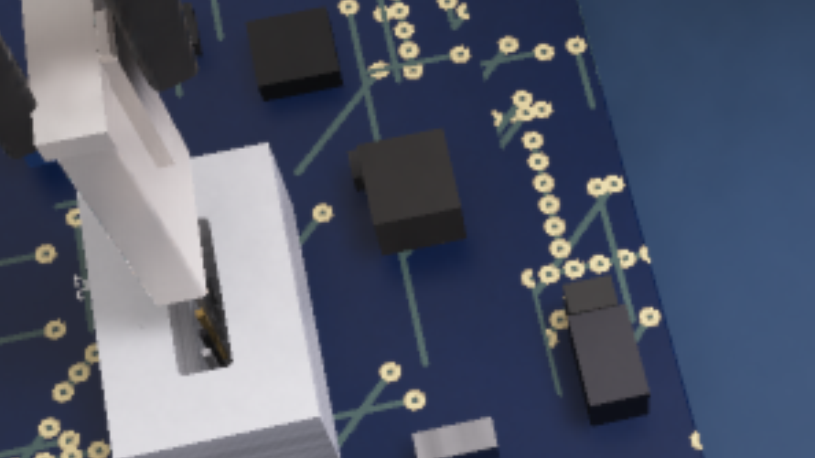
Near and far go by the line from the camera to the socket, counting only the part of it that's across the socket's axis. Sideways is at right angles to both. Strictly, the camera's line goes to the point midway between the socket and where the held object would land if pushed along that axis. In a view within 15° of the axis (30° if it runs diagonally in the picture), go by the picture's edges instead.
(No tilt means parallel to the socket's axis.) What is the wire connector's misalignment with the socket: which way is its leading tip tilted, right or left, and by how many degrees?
Right, 1.7 degrees
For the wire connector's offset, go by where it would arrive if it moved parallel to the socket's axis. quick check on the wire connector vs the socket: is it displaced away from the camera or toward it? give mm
away from the camera, 3.7 mm
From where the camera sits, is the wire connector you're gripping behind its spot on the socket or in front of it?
Behind
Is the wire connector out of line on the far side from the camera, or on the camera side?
On the far side from the camera, 3.7 mm.
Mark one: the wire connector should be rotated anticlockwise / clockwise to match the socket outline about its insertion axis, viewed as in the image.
anticlockwise
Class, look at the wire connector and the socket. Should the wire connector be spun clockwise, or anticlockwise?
anticlockwise
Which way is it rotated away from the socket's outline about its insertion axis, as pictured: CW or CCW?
CW
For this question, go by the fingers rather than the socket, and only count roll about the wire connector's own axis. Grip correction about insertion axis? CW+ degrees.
-18.9°
